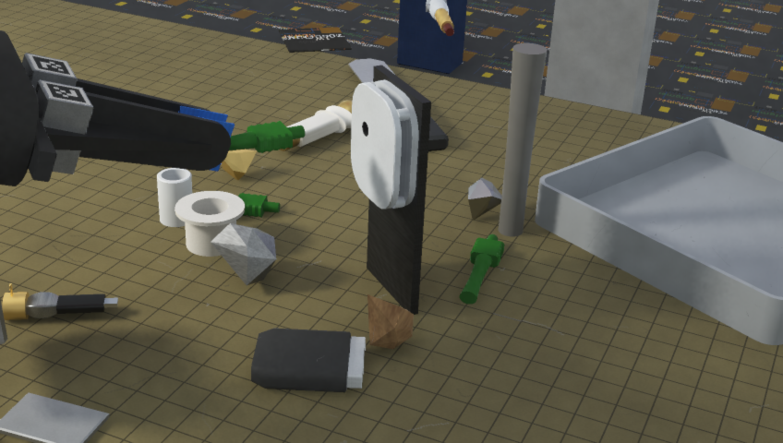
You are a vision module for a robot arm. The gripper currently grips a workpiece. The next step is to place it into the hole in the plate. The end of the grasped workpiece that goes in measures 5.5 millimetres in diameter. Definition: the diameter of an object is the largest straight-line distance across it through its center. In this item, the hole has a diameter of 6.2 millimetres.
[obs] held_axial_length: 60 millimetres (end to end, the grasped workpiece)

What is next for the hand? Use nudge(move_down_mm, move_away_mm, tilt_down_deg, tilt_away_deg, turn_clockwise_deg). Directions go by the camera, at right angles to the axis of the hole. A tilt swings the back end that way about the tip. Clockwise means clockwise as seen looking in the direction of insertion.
nudge(3.3, 0.2, -1, 3, 0)
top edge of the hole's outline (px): [364, 122]
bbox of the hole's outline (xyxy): [362, 122, 368, 135]
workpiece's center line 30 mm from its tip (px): [237, 142]
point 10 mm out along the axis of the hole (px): [344, 132]
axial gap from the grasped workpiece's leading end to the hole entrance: 29.5 mm
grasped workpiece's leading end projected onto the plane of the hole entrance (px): [364, 121]
